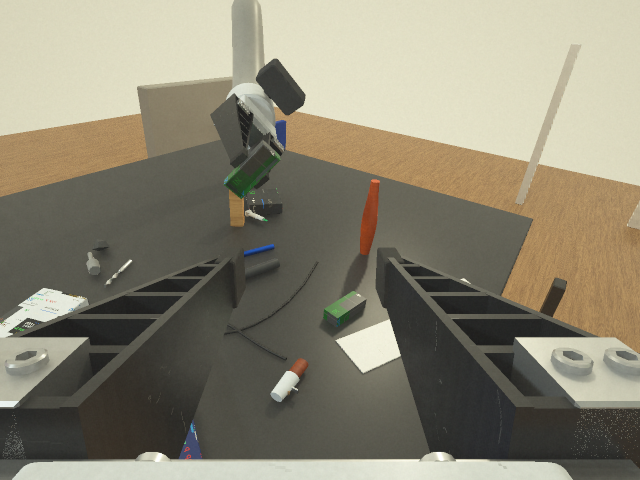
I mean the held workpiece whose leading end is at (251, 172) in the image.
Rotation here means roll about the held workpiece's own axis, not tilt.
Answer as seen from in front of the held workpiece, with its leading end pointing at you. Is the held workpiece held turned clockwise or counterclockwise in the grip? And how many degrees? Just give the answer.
Counterclockwise, 5°
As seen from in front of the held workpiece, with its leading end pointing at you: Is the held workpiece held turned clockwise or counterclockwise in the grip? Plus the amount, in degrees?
Counterclockwise, 5°
